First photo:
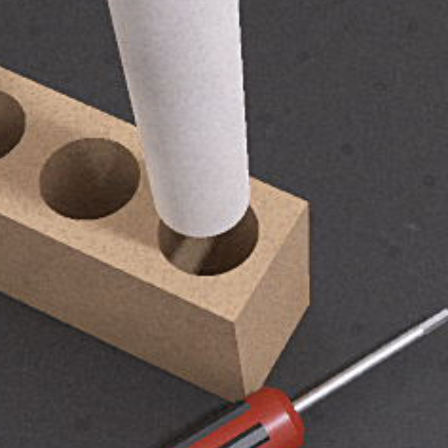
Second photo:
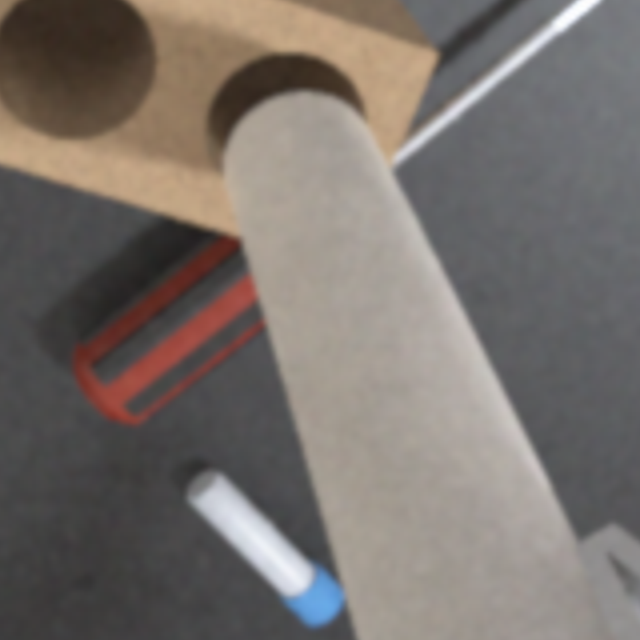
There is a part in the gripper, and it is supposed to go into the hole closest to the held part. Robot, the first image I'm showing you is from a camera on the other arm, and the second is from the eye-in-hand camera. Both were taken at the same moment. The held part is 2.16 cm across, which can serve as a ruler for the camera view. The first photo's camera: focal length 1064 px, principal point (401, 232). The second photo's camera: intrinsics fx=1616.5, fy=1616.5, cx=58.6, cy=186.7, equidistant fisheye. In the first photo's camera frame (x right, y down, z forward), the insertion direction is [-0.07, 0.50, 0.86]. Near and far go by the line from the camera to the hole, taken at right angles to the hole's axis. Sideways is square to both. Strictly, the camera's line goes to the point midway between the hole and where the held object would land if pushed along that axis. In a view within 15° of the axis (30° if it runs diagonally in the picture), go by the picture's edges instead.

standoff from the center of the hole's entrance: 15 mm
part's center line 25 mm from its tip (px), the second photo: (331, 243)
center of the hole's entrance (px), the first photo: (208, 231)
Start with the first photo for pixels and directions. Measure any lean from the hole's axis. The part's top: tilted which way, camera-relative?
Toward the camera.
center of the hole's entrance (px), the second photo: (286, 130)
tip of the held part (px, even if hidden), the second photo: (298, 161)
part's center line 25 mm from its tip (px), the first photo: (194, 140)
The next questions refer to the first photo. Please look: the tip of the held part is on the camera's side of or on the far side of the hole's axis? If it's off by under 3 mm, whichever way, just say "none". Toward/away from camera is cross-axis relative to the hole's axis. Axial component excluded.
none
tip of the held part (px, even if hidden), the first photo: (202, 197)
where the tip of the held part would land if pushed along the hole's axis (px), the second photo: (285, 125)
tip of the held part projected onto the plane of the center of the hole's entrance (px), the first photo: (208, 229)
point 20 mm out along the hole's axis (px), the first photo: (200, 187)
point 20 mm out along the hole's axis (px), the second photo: (305, 180)
